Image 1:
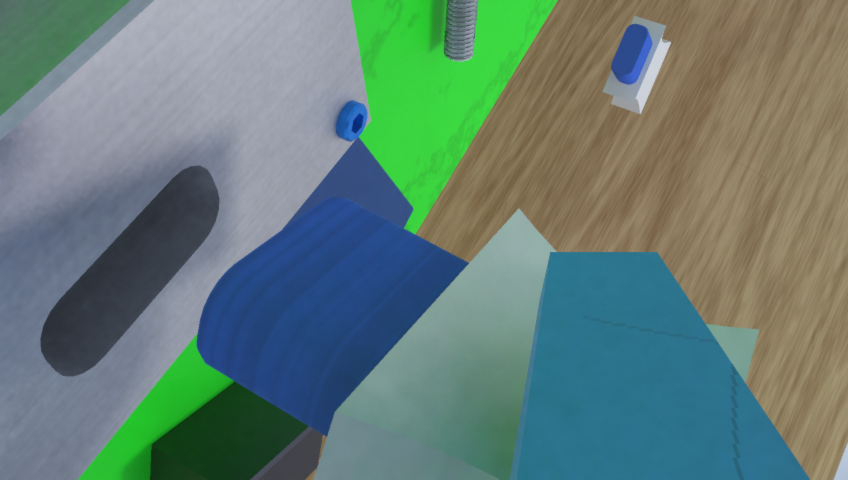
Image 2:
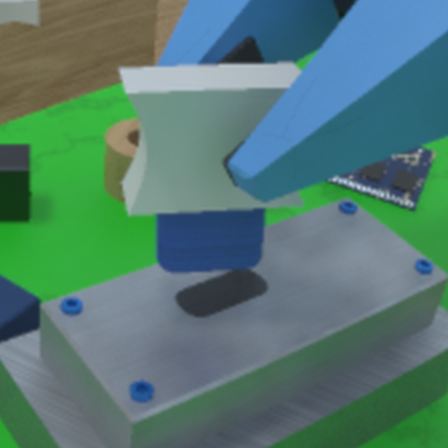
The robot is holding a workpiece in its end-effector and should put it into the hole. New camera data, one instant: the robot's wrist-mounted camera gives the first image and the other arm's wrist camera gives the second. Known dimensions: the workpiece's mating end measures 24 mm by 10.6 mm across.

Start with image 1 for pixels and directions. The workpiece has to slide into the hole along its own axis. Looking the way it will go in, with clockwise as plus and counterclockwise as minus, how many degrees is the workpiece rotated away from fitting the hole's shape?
+27°
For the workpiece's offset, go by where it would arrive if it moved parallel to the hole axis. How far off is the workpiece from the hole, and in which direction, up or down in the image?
6 mm up
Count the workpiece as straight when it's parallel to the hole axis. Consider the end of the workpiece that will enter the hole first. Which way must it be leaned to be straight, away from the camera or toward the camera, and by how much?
Away from the camera, 7°
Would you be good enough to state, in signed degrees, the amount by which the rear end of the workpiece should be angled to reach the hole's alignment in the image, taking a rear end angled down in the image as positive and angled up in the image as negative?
-3°
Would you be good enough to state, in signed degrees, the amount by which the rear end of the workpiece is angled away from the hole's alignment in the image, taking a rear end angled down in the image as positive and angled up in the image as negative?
+3°
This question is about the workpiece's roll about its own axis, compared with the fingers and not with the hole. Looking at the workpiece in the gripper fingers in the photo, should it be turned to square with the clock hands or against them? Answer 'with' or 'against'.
against
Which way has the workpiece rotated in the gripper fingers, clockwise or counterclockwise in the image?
Clockwise
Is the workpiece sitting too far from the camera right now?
Yes
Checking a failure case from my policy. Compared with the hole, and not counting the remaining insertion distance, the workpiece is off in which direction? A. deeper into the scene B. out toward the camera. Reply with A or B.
A
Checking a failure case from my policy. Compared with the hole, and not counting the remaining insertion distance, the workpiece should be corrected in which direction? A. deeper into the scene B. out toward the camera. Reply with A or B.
B
